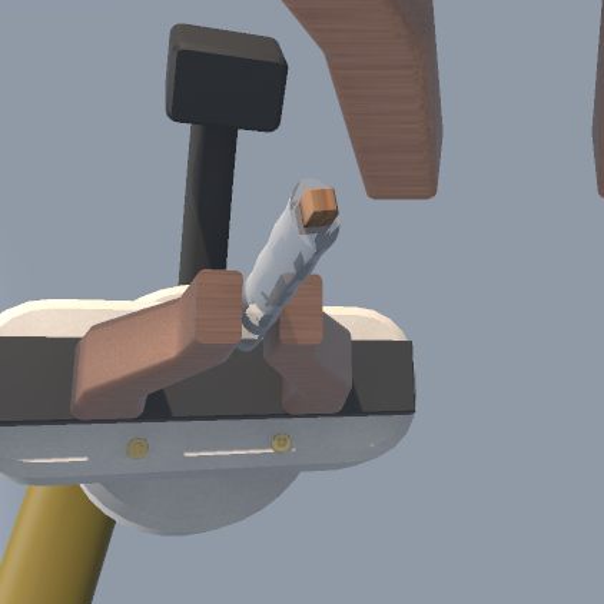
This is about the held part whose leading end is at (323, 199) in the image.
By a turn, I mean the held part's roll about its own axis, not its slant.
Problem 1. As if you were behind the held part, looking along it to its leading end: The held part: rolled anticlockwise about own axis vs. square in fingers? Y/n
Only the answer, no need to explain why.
no
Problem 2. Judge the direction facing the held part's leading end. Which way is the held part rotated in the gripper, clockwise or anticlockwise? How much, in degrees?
anticlockwise, 10°
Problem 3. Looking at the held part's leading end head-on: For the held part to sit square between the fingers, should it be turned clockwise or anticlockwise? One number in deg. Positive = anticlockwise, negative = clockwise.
-10
